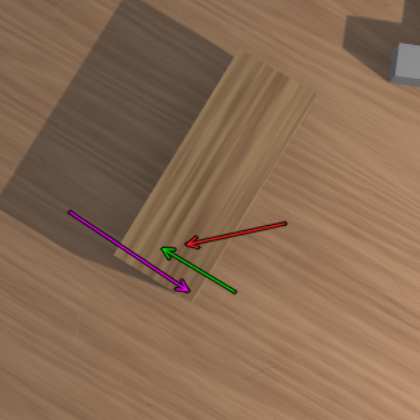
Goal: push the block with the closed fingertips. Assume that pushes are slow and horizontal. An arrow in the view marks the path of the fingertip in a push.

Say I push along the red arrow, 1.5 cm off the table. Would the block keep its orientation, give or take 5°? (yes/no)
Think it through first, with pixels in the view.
The push goes from (285, 223) to (187, 244).
In the view, it goes mostly left.
The center of mass is at (216, 177).
The push's line passes below the center of mass.
Pushing left, below the center of mass, turns it clockwise.
Answer: no
